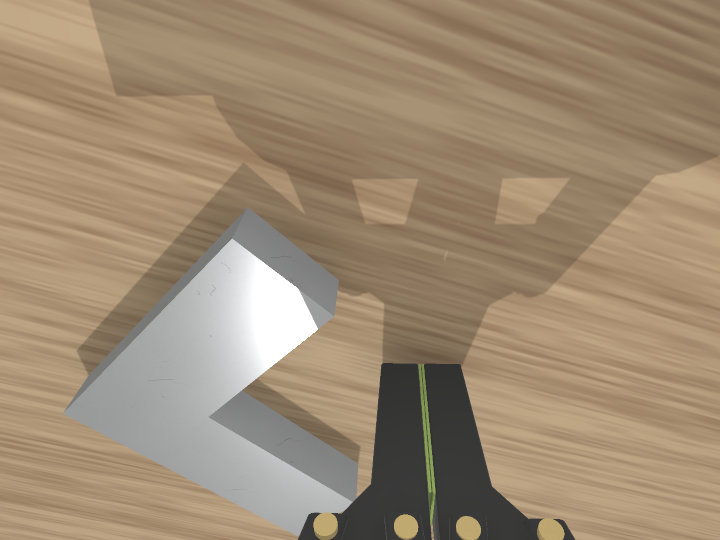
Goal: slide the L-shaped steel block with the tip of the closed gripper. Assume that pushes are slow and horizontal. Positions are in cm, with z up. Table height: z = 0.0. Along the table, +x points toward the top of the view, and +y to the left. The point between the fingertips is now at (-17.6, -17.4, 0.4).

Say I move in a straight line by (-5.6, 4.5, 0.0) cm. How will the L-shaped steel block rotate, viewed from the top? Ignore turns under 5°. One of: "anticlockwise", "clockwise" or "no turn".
clockwise
